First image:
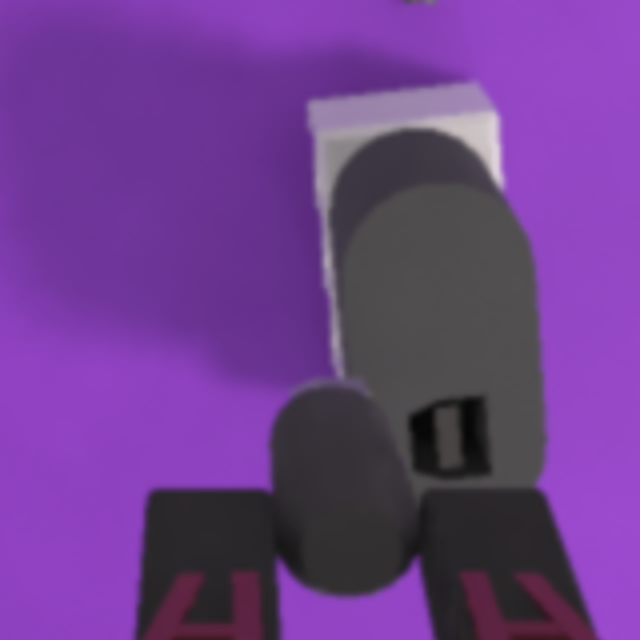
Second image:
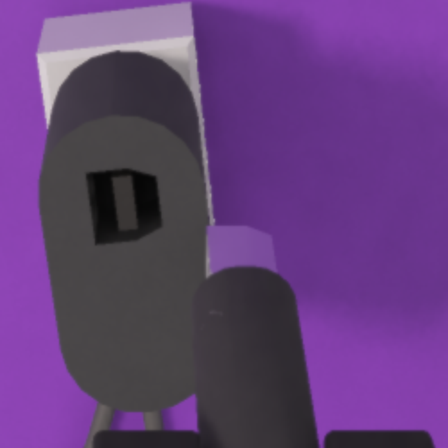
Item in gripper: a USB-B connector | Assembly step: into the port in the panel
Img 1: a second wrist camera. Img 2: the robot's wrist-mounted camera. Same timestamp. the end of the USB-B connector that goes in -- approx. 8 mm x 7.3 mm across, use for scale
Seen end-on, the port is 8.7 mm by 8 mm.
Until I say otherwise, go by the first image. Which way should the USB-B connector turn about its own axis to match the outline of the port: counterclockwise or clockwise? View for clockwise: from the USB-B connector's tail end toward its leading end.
Counterclockwise
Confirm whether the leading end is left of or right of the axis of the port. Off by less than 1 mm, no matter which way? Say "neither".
Left
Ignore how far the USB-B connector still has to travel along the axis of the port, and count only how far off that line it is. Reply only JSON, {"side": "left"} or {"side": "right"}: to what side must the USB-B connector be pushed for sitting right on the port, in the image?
{"side": "right"}
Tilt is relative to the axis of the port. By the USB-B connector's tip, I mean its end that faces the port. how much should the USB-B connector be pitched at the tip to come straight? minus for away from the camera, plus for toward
+7°
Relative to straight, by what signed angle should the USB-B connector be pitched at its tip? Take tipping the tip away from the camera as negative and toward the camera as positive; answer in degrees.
+7°
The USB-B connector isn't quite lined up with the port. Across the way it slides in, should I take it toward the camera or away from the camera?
away
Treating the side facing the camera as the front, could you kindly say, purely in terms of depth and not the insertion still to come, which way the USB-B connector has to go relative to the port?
Toward the back
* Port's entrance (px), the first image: [449, 439]
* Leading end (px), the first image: [325, 417]
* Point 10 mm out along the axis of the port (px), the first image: [459, 472]
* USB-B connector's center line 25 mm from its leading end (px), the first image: [336, 470]
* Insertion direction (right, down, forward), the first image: [-0.01, -0.36, 0.93]
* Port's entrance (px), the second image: [125, 205]
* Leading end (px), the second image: [238, 256]
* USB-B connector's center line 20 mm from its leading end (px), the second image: [247, 343]
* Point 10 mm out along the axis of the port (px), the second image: [123, 234]
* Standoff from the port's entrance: 5.7 mm
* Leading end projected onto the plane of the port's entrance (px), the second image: [236, 240]
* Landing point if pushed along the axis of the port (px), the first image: [323, 400]
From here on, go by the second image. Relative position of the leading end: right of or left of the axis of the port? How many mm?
12.6 mm right
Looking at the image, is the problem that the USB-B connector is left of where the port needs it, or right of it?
It's right of it.
